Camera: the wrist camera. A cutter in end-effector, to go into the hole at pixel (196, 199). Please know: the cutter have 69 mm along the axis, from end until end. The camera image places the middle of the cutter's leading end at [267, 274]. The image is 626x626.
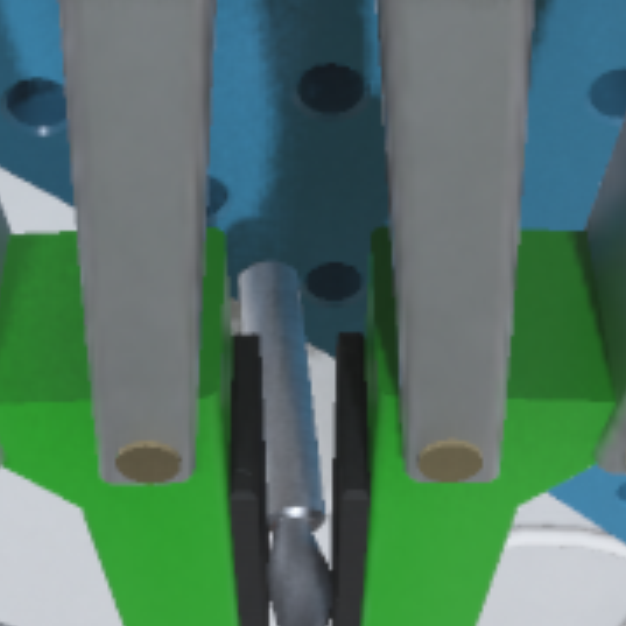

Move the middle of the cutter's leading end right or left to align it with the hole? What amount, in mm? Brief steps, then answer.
Leading end at [267, 274], hole at [196, 199]
Gap along the axis ≈ 15.0 mm
Pushed straight in, it lands at [268, 182]
Its miss has a component of 72.1 px right
Scale that way ≈ 8.52 px/mm
Offset = 72.1 / 8.52 = 8.5 mm
Answer: left, 8.5 mm
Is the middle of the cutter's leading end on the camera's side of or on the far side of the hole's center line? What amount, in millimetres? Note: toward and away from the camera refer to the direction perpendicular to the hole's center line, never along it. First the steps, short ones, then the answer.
Leading end at [267, 274], hole at [196, 199]
Gap along the axis ≈ 15.0 mm
Pushed straight in, it lands at [268, 182]
Its miss has a component of 19.3 px towards the camera
Scale that way ≈ 6.0 px/mm
Offset = 19.3 / 6.0 = 3.2 mm
Answer: camera's side, 3.2 mm
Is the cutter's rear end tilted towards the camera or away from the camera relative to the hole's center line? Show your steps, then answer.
If it were straight, the cutter would be seen about 47° from end-on
It's seen about 56° from end-on
Its rear end leans 56 - 47 = 9° away from the camera, so its leading end points towards the camera
Answer: away
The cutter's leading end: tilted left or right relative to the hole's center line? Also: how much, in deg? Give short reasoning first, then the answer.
Leading end at [267, 274]
30 mm back along its center line: [293, 518]
If it were straight, that would be at [265, 498]
The difference has a component of 31.0 px right
At about 10.03 px/mm, that's 31.0 / 10.03 = 3.1 mm
Its rear end leans asin(3.1 / 30) = 6° that way, so its leading end points left
Answer: left, 6°
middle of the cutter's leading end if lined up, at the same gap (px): [190, 291]
